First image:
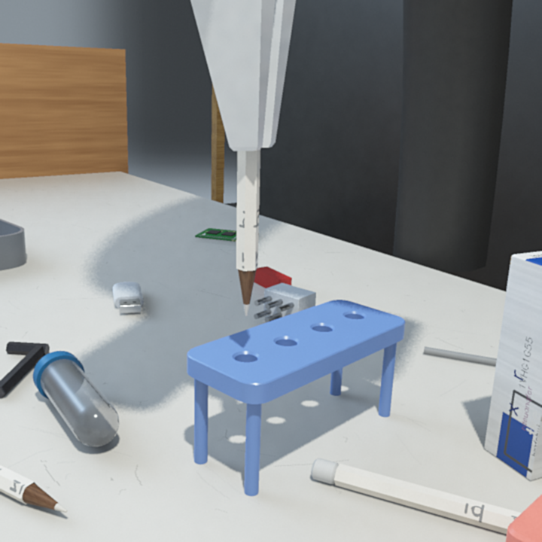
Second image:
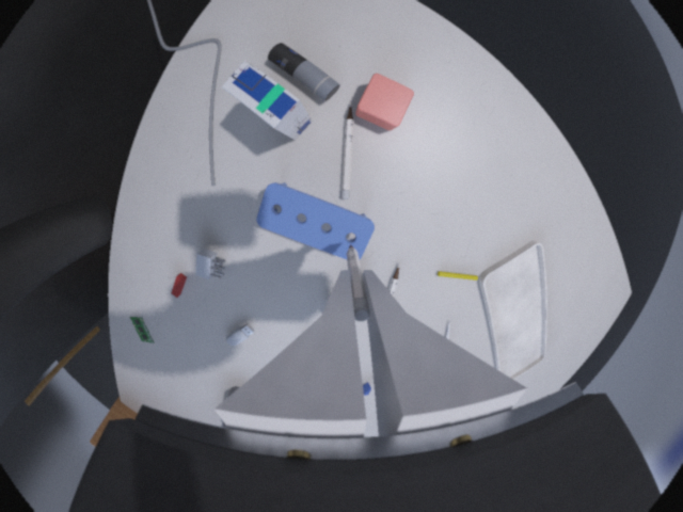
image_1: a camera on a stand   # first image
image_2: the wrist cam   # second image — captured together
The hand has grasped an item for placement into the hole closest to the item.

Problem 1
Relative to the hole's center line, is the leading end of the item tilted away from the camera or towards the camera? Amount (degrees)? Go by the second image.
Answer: 0 degrees

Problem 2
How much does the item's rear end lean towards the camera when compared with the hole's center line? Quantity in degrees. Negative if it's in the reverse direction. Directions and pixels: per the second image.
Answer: 0

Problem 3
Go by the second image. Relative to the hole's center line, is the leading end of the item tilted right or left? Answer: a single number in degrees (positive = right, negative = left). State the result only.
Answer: 0

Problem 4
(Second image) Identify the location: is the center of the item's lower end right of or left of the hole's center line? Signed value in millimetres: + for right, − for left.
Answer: -0.9
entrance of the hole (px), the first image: (246, 356)
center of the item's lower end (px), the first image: (246, 315)
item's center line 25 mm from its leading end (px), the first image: (247, 244)
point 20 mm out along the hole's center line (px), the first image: (247, 301)
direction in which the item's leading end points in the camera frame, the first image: [-0.03, 0.96, 0.29]
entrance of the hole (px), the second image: (350, 237)
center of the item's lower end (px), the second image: (350, 244)
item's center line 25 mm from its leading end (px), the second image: (352, 257)
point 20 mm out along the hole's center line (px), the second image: (352, 245)
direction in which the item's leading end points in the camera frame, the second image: [-0.02, -0.36, 0.93]
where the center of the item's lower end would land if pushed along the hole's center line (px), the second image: (349, 238)
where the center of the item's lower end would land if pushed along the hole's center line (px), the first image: (245, 355)

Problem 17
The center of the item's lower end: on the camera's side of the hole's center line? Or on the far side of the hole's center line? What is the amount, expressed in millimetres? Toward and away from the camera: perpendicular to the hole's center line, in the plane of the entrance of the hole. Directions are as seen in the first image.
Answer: 1.0 mm to the far side
